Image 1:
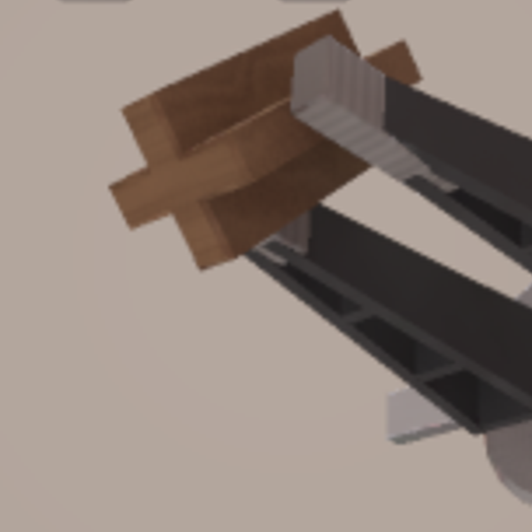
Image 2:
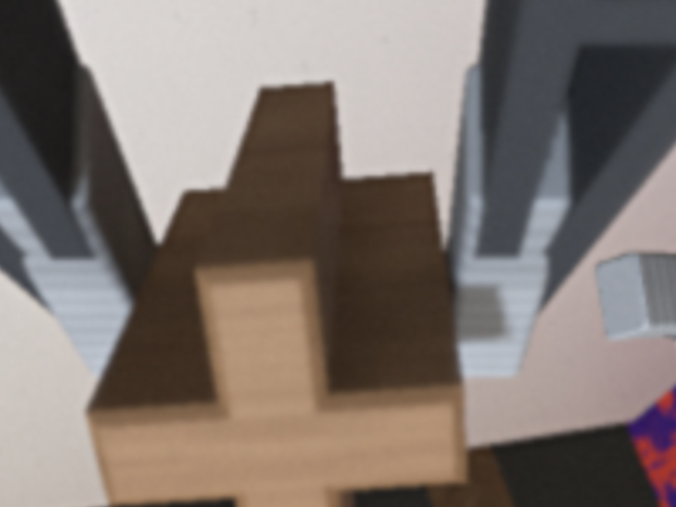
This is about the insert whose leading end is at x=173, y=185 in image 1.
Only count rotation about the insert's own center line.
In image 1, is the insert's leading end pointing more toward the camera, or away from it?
toward
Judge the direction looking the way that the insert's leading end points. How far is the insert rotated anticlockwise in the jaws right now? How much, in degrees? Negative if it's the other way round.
4
